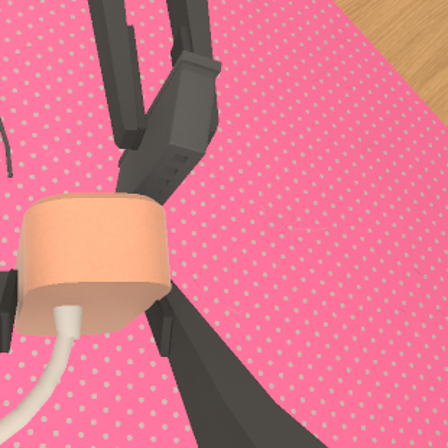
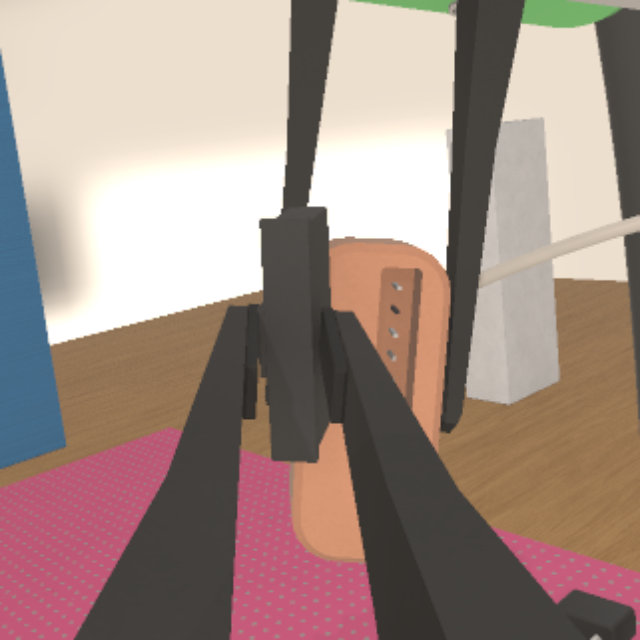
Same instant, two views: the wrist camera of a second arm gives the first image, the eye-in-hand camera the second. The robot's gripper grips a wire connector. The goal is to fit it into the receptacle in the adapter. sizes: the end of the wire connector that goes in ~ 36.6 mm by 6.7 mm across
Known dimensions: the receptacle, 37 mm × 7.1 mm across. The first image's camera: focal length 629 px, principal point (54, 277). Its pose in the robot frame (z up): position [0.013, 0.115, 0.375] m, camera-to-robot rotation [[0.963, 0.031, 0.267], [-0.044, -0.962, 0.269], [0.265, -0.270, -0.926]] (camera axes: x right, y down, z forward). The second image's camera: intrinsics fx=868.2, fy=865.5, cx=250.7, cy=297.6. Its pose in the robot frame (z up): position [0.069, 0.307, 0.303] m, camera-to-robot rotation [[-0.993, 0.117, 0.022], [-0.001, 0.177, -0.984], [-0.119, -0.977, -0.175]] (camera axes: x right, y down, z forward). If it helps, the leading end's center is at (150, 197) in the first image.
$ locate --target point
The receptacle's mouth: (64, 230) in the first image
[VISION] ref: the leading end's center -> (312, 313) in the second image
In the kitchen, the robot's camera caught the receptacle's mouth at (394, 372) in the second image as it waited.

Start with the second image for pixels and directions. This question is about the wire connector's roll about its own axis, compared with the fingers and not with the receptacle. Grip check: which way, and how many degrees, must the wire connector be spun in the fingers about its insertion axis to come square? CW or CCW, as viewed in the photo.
CW 6°

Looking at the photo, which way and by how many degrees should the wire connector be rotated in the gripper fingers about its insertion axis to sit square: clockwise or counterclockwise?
clockwise, 6°

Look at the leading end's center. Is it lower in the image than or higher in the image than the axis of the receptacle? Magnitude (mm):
11 mm higher

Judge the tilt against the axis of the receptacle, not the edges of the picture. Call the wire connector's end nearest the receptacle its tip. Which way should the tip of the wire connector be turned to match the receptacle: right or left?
Left

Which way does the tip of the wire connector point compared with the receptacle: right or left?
Right

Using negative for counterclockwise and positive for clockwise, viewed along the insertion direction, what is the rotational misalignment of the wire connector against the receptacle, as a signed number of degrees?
-5°

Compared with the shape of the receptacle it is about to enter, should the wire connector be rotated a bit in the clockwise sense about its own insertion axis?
Yes

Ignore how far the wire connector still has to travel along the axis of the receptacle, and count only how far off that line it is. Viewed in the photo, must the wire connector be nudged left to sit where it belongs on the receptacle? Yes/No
No

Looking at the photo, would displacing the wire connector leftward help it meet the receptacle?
No

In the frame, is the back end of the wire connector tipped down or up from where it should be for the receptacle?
down

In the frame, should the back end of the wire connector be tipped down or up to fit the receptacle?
up
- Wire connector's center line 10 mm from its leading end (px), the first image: (157, 153)
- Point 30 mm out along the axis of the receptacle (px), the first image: (59, 96)
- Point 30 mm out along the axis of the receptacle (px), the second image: (428, 420)
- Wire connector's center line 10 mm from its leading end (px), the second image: (300, 329)
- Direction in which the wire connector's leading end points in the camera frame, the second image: [0.25, -0.24, 0.94]
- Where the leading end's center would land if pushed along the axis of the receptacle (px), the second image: (310, 310)
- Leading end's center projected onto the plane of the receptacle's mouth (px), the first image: (151, 213)
